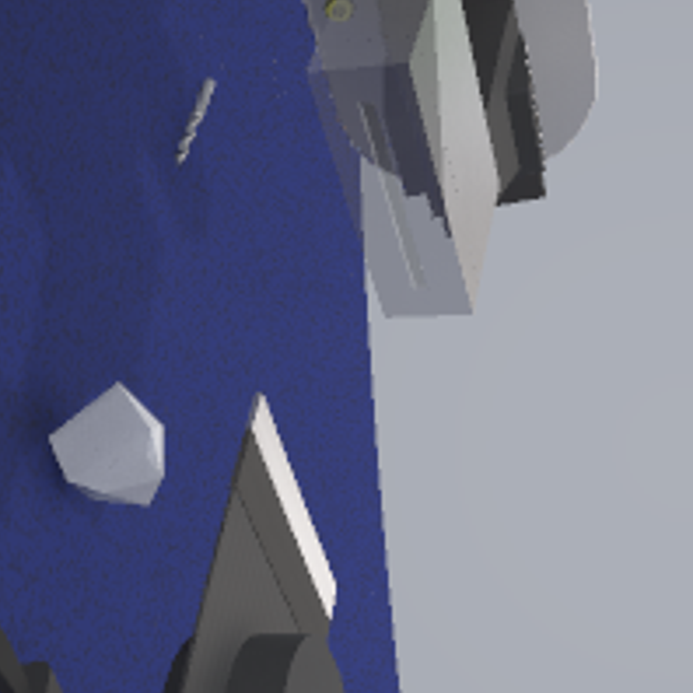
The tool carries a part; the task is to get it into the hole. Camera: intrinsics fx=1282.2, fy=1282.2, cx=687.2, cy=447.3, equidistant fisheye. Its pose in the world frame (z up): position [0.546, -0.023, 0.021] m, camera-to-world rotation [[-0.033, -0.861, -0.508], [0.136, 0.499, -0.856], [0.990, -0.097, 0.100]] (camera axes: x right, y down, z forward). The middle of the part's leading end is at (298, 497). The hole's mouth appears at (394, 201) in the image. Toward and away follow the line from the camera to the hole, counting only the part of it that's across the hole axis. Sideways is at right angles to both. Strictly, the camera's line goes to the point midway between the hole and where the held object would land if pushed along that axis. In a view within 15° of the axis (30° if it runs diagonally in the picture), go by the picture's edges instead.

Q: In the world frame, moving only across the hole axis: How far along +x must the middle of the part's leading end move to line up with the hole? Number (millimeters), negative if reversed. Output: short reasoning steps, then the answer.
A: Move right ≈ 1.6 mm, along [-0.38, 0.02, 0.92]
Move to the far side ≈ 1.9 mm, along [-0.85, -0.40, -0.35]
x: 1.6 × -0.38 + 1.9 × -0.85 = -2.2 mm
Final answer: -2.2
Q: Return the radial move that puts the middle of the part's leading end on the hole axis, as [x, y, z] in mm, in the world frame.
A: [-2.2, -0.7, 0.8]
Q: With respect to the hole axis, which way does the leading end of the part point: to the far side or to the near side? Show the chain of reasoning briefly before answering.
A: Leading end at (298, 497)
10 mm back along its center line: (278, 589)
If it were straight, that would be at (274, 595)
The difference has a component of 5.6 px to the near side
At about 5.81 px/mm, that's 5.6 / 5.81 = 1.0 mm
Its rear end leans asin(1.0 / 10) = 6° that way, so its leading end points to the far side
Final answer: Far side
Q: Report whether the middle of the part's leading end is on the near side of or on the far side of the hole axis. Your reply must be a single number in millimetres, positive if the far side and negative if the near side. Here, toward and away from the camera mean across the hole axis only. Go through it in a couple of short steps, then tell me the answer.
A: Leading end at (298, 497), hole at (394, 201)
Gap along the axis ≈ 41.6 mm
Pushed straight in, it lands at (384, 185)
Its miss has a component of 12.9 px to the near side
Scale that way ≈ 6.73 px/mm
Offset = 12.9 / 6.73 = 1.9 mm
Final answer: -1.9
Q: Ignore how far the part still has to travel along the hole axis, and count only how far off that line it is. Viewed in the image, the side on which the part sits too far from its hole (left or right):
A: Left
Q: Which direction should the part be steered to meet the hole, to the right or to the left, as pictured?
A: It should be steered to the right.
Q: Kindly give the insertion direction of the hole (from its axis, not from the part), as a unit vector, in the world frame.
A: [0.36, -0.92, 0.17]
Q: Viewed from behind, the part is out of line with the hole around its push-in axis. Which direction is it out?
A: Clockwise
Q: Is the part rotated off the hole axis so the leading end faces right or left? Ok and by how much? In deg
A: Left, 1 degree
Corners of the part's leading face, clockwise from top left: (256, 397), (263, 396), (335, 583), (329, 583)
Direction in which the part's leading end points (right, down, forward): [-0.02, -0.73, 0.68]
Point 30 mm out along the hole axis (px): (337, 412)
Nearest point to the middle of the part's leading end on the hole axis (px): (312, 513)
